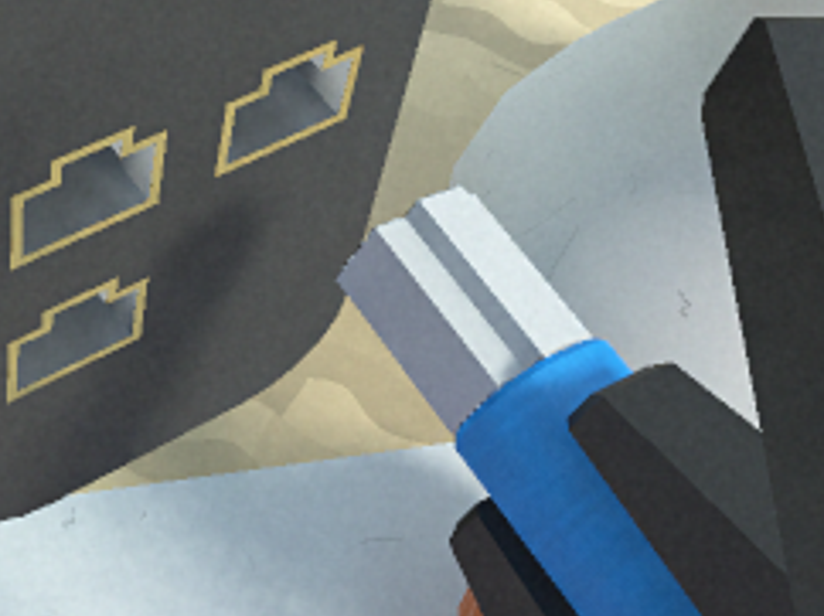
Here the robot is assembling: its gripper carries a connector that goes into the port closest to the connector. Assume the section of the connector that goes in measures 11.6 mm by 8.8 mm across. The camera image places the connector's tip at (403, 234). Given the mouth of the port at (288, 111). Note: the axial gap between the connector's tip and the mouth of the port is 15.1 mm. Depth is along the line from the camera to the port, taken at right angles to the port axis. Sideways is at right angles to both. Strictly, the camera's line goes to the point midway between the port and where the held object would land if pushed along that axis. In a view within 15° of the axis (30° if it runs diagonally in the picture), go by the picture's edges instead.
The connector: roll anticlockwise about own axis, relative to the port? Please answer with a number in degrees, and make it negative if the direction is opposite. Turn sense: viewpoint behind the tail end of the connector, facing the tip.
-16
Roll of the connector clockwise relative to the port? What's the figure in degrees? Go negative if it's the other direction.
16
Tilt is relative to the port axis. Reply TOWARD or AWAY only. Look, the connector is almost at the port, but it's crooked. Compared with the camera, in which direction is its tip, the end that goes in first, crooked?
TOWARD
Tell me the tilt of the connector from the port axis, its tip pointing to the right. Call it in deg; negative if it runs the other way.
5
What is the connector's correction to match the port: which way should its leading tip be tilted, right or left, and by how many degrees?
Left, 5 degrees
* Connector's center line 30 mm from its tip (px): (663, 564)
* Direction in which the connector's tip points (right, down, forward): [-0.51, -0.73, 0.46]
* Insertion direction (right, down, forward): [-0.53, -0.63, 0.57]
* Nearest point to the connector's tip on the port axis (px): (403, 234)
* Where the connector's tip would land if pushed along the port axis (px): (289, 110)
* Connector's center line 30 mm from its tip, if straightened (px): (686, 537)
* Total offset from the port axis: 0.0 mm
